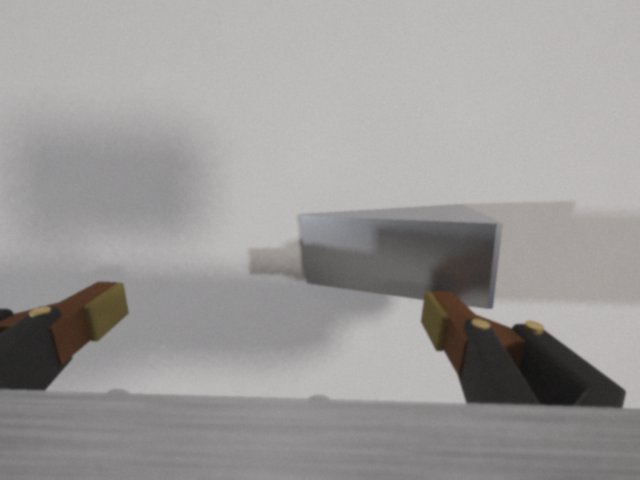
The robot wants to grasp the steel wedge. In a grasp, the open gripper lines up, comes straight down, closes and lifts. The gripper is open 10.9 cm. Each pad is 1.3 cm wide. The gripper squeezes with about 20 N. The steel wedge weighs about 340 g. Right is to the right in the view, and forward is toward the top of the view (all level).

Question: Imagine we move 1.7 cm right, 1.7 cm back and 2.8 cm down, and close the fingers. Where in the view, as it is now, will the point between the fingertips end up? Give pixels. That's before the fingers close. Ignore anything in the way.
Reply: [320, 304]

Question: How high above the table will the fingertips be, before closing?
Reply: 0.7 cm

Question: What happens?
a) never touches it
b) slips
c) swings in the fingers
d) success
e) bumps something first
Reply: a

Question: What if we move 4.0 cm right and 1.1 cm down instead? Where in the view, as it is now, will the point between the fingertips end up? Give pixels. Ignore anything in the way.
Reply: [379, 289]

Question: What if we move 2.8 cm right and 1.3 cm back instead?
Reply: [349, 332]

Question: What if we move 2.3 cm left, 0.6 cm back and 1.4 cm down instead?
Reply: [224, 297]
